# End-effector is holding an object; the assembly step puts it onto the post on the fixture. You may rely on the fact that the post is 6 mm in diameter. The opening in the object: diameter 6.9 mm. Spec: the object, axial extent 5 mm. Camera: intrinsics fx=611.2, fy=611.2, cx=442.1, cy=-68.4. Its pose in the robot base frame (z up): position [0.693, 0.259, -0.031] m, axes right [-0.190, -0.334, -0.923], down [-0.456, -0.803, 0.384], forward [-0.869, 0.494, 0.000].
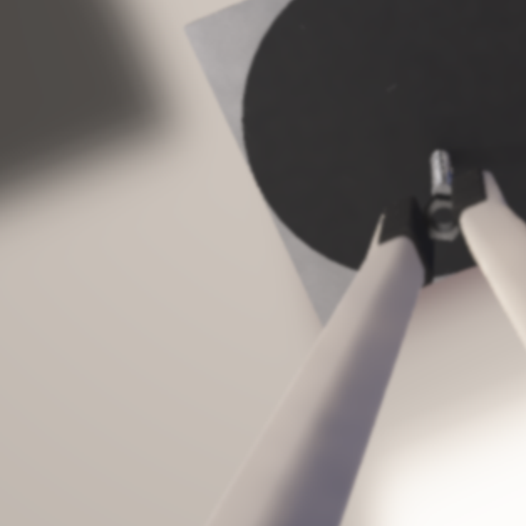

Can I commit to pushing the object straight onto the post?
No. Swing the object's rear end 5° away from the camera, pivoting on its leading end. Then push it straight on.
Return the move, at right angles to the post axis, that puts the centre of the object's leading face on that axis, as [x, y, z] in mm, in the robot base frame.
[-0.2, -0.3, 0.0]
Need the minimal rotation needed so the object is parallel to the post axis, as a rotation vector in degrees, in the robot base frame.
[0, 0, -5]
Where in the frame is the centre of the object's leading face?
(444, 211)
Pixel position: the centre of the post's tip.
(443, 193)
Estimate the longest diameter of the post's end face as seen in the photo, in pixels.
21 px
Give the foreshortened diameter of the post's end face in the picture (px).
20 px
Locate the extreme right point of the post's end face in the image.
(453, 192)
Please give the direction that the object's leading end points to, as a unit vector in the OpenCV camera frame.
[0.00, 0.00, 1.00]
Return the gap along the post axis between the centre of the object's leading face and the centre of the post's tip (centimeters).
0.99 cm
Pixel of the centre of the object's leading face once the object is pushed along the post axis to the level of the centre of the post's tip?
(442, 191)
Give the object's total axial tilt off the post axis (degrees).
5°
